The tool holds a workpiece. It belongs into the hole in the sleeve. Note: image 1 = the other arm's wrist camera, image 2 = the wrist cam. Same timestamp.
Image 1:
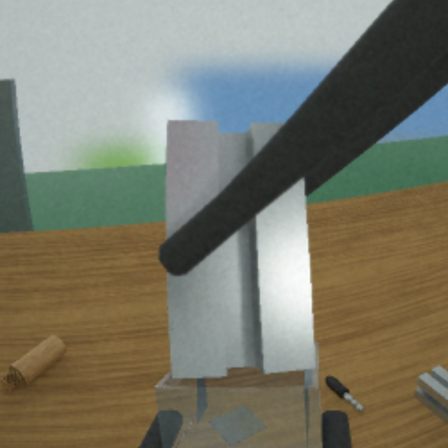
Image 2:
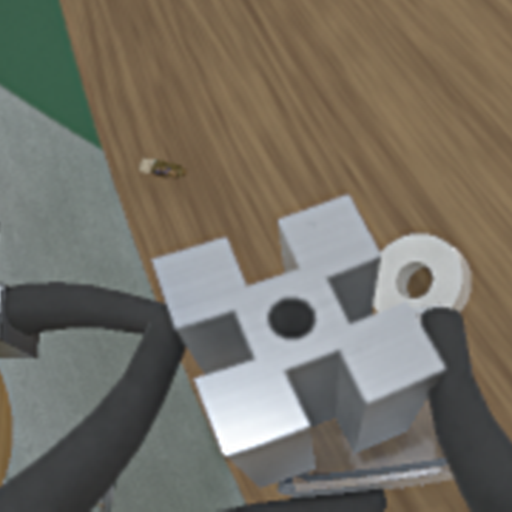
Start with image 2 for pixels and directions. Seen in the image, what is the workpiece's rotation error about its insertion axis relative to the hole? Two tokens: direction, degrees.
anticlockwise 18
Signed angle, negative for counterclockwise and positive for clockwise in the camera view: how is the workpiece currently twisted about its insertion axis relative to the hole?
-18°
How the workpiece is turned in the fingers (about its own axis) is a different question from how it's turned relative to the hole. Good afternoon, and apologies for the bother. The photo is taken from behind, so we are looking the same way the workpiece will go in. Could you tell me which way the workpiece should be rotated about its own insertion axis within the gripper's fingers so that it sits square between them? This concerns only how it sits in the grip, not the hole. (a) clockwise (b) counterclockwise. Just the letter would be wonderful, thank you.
a
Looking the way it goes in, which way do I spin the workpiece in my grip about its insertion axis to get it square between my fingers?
Clockwise
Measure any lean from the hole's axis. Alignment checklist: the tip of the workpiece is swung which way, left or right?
left
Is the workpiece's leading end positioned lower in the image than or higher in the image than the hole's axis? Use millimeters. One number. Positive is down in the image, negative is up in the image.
0.4
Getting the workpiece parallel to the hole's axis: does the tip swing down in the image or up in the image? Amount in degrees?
1° up
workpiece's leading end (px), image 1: (234, 361)
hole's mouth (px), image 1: (245, 363)
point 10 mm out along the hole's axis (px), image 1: (243, 327)
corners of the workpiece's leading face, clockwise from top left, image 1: (169, 353), (281, 347), (315, 368), (172, 378)
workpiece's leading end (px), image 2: (303, 396)
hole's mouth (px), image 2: (364, 397)
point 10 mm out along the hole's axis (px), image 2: (359, 388)
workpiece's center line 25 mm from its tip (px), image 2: (299, 368)
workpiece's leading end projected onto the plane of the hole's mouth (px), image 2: (306, 400)
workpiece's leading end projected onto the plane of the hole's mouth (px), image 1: (236, 378)
